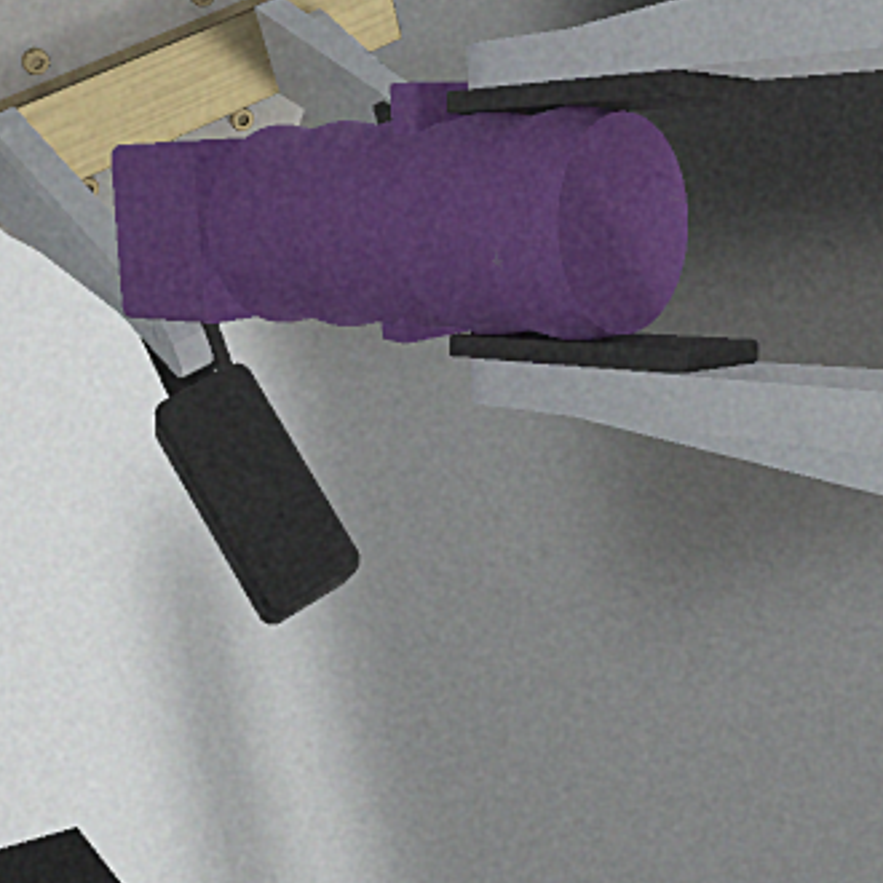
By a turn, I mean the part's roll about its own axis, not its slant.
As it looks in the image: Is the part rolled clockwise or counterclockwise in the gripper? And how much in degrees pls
counterclockwise, 4.4°

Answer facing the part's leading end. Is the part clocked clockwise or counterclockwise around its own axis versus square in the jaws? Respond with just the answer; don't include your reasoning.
clockwise

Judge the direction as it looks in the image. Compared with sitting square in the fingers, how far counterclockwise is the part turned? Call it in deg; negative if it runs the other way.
4.4
